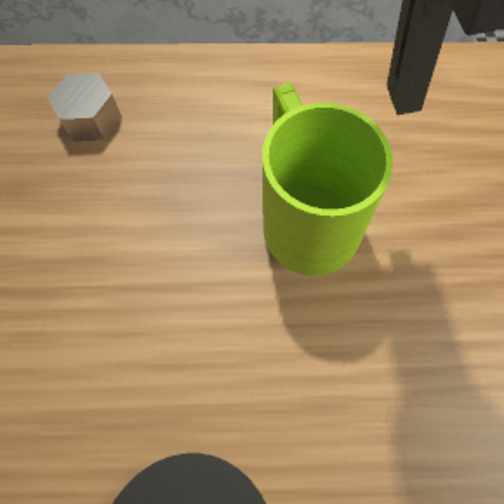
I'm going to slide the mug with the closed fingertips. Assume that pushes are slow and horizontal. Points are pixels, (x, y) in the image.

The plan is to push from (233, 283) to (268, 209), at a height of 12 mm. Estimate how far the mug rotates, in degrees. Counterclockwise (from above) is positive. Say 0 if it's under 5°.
-20

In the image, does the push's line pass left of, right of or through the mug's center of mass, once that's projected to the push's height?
Left of it

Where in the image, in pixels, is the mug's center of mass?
(313, 191)

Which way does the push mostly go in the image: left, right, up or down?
up
